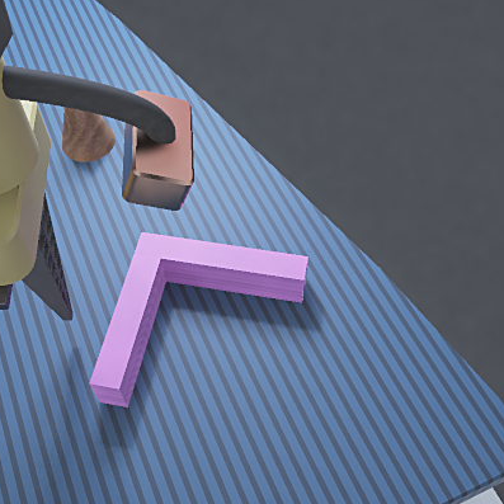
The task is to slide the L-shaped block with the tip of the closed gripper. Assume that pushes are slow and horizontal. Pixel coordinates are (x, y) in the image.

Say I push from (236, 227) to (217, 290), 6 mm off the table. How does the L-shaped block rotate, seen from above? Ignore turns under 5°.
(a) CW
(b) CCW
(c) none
a

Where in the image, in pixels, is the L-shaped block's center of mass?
(182, 293)

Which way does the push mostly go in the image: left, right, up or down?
down
